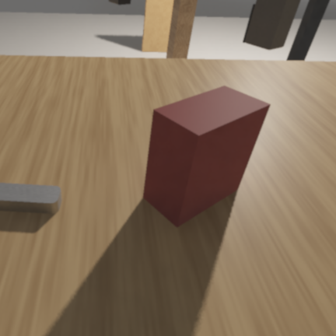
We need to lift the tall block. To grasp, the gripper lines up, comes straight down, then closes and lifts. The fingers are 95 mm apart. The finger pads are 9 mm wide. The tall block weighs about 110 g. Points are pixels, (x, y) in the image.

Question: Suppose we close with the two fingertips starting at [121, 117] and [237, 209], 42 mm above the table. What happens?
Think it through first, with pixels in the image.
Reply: Way in: clear.
The fingers overlap it by 22 mm from their tips.
Width at the pads: 30 mm
Once gripped, the pads press on it head-on.
Weight: about 110 g
Center of mass: [201, 154], 28 mm horizontally from the middle of where it's gripped
The pads can hold that.
Answer: It's held firmly, and lifts cleanly.
